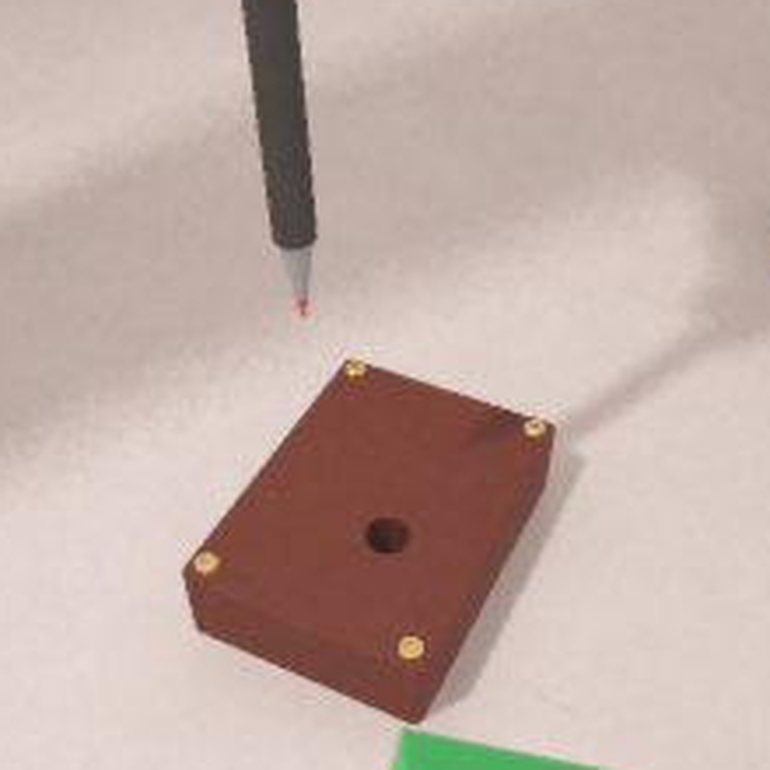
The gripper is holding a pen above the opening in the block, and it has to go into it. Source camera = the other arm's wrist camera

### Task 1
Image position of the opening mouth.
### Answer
(387, 535)
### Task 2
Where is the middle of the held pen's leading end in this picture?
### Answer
(303, 316)
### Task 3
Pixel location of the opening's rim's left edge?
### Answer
(363, 536)
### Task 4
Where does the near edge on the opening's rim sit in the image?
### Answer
(388, 554)
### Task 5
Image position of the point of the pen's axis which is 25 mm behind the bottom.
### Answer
(292, 211)
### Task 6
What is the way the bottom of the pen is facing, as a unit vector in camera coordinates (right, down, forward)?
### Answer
[0.04, 0.66, 0.75]
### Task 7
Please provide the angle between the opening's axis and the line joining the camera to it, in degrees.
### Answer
40
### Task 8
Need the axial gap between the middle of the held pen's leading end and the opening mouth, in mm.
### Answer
71.4
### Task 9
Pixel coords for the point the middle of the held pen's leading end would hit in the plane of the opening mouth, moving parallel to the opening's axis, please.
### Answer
(319, 534)
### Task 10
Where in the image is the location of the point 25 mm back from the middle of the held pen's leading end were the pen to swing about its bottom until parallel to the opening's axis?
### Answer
(295, 211)
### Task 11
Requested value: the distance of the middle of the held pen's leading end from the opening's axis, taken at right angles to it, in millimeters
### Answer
17.8
